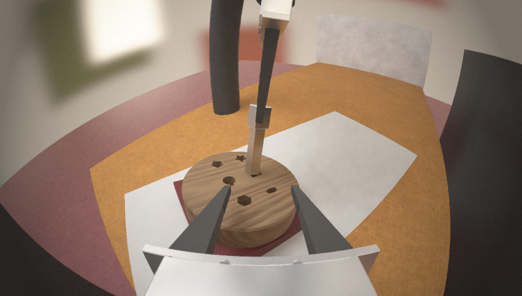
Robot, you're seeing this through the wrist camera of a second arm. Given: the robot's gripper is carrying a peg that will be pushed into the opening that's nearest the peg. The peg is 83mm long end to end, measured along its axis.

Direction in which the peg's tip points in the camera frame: [-0.13, 0.94, 0.31]
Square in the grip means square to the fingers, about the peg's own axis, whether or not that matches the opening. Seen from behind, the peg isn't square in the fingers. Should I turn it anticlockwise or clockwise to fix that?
clockwise
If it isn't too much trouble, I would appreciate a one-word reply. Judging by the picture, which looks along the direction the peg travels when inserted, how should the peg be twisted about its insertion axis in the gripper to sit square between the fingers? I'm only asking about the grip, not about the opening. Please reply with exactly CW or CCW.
CW
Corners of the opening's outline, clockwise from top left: (246, 171), (256, 168), (262, 174), (252, 177)
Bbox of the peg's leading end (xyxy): [245, 170, 258, 175]
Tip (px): (251, 172)
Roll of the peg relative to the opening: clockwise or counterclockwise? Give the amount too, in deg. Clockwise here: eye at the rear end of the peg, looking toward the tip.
Unclear from this view: somewhere between 19 deg clockwise and 20 deg counterclockwise. I'd look again from closer, or from another side.
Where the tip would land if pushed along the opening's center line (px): (251, 173)
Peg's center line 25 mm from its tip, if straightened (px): (253, 155)
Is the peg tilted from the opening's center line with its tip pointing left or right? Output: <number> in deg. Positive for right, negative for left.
-2
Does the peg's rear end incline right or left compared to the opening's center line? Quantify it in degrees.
2 deg right
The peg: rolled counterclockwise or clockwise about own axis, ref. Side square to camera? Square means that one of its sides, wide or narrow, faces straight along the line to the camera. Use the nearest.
Counterclockwise
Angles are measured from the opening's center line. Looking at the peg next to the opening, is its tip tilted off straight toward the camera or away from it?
Its tip is tilted off toward the camera.
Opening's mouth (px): (254, 172)
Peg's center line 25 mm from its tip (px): (254, 153)
